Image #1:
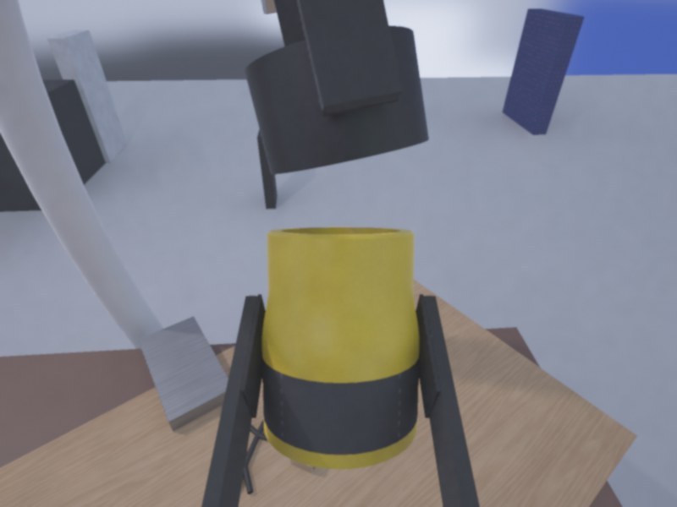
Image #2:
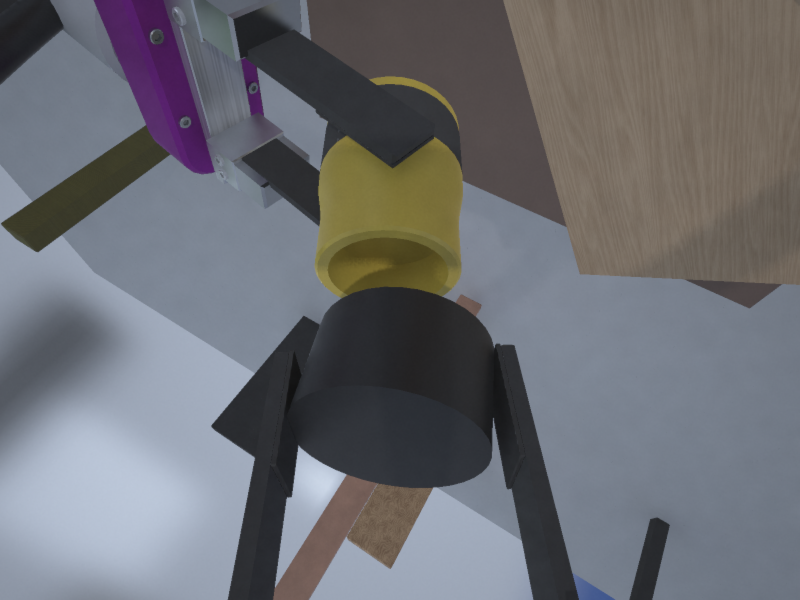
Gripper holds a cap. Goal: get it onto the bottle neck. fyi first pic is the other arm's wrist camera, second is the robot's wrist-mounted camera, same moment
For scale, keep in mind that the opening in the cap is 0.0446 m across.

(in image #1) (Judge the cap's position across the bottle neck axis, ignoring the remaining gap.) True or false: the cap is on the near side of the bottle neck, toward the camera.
False

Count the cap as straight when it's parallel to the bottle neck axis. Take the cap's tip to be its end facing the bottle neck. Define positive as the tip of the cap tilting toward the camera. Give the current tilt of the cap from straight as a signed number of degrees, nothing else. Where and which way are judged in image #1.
-10

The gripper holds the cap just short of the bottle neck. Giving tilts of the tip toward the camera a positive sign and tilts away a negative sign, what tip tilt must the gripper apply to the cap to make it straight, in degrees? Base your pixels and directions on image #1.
+10°

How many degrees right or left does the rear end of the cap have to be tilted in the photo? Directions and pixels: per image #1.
12° right.

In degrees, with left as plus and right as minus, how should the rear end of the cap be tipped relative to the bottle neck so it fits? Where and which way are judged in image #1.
-12°

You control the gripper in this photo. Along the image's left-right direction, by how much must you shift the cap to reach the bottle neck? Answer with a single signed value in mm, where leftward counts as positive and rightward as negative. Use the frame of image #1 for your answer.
+2 mm

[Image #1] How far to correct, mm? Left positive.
2 mm
